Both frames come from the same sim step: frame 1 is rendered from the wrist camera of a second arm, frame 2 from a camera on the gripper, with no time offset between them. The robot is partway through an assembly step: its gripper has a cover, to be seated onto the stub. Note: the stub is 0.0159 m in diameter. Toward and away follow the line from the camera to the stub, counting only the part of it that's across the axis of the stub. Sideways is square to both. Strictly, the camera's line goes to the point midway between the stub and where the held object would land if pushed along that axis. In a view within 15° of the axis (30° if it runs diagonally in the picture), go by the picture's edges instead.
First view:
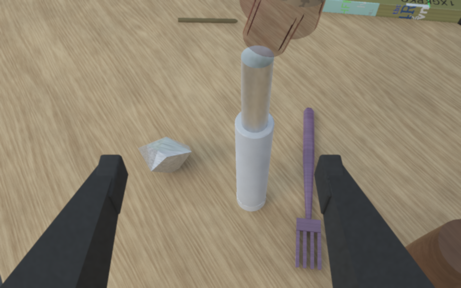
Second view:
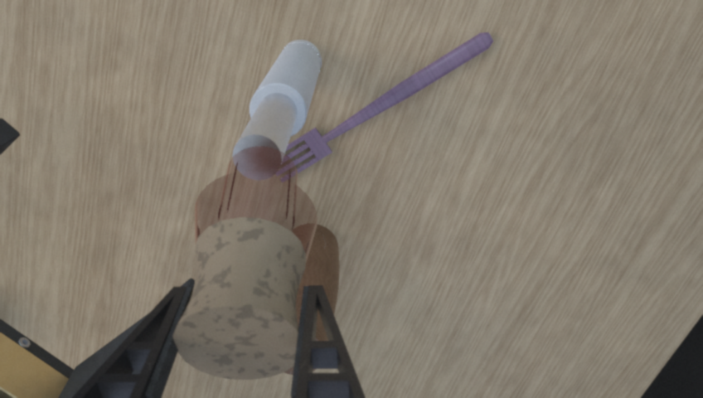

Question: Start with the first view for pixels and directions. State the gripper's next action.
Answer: Swing the cover's back end 15° left and 8° away from the camera, pivoting on its leading end. Shift the cover 3.1 mm left and 1.8 mm toward the camera. Then guide it straight on.
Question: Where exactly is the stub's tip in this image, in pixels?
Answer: (257, 56)
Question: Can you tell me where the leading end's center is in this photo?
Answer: (265, 38)
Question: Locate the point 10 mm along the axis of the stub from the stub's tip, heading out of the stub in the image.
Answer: (258, 39)
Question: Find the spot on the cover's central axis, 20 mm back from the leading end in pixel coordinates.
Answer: (279, 6)
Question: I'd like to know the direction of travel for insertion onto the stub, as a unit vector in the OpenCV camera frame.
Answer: [0.03, 0.57, 0.82]
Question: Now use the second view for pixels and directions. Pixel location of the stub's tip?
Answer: (257, 157)
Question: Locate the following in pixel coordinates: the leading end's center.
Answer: (262, 173)
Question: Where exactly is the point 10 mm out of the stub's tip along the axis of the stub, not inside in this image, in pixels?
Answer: (251, 169)
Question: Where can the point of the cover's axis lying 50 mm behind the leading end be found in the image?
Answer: (244, 306)
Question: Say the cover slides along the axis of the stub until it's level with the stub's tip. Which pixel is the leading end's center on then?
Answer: (267, 162)
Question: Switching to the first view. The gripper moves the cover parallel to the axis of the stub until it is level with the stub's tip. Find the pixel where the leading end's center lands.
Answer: (264, 54)
